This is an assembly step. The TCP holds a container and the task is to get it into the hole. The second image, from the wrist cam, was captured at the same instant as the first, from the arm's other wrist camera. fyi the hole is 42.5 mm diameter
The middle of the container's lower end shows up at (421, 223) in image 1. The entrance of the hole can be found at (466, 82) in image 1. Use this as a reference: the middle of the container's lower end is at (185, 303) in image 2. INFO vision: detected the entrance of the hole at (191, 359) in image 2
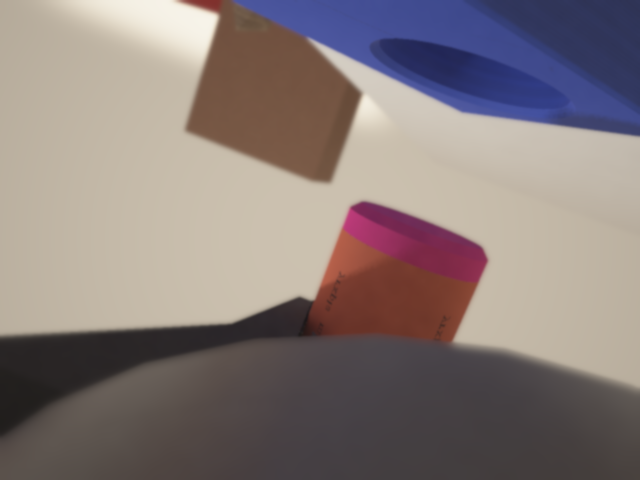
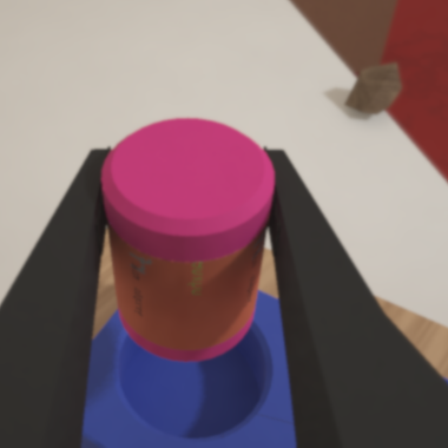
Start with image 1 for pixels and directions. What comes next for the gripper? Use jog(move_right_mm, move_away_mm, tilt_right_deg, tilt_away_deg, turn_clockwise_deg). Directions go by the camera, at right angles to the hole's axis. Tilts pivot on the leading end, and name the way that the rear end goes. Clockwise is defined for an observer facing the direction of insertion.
jog(-2.5, 3.1, 0, 0, 0)
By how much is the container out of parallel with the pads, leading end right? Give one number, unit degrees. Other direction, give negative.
0.0
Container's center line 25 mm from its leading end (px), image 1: (380, 321)
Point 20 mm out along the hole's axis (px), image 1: (431, 168)
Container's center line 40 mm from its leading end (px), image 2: (187, 183)
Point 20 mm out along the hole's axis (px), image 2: (193, 320)
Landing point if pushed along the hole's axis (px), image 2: (185, 370)
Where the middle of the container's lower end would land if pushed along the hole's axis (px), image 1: (478, 82)
